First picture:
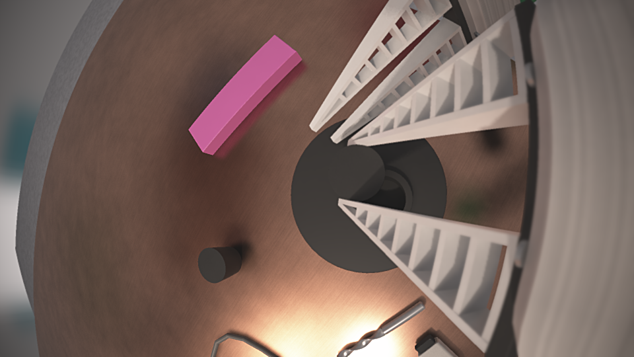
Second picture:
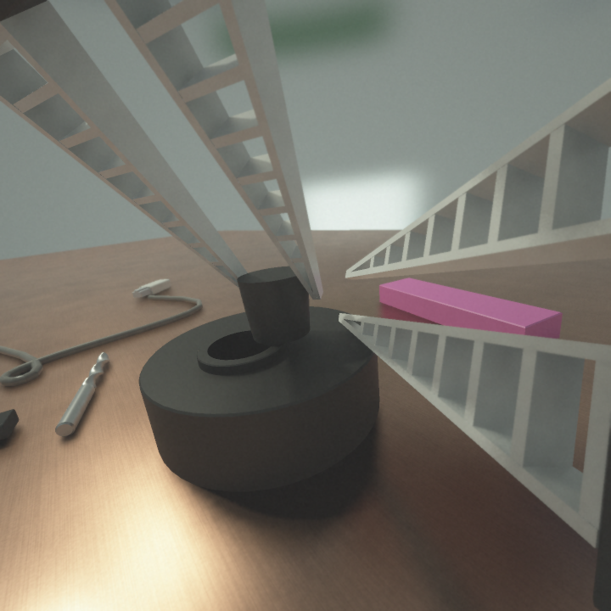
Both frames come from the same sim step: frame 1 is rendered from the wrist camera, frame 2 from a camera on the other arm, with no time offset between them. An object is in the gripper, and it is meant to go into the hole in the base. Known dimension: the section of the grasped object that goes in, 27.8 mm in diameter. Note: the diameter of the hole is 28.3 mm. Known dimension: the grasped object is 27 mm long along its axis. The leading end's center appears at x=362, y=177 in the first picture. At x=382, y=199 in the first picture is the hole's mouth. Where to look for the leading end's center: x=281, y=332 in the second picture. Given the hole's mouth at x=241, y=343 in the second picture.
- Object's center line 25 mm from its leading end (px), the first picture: x=356, y=172
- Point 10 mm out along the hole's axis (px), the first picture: x=381, y=198
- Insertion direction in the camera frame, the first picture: [0.29, 0.12, 0.95]
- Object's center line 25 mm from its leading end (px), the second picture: x=273, y=277
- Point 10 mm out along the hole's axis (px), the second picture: x=237, y=321
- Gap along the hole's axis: 0.4 mm
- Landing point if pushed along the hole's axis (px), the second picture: x=282, y=333
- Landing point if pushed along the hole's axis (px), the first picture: x=362, y=177
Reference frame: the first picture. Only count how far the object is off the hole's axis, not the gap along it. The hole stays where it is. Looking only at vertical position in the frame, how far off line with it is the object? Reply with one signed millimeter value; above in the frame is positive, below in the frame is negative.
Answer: +13.6 mm
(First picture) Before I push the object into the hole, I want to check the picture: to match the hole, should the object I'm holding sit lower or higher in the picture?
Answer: lower
